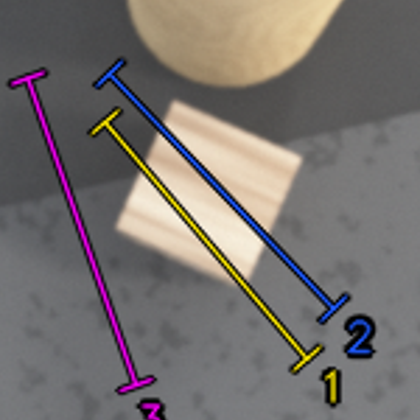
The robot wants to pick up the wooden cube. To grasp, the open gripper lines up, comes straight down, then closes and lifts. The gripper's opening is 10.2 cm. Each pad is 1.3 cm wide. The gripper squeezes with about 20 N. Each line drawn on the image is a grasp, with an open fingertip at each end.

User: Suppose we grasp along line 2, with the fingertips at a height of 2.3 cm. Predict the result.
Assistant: It's held firmly, and lifts cleanly.
